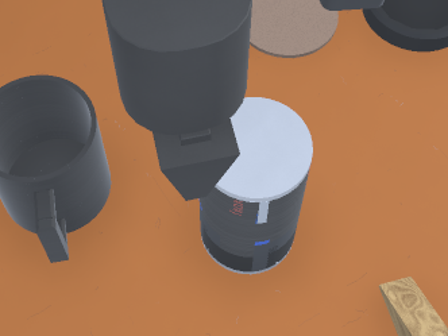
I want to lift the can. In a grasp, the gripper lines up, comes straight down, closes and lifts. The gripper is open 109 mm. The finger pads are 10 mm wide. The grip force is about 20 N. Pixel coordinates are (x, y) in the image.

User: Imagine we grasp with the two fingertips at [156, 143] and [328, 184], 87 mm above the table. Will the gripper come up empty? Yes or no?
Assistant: No
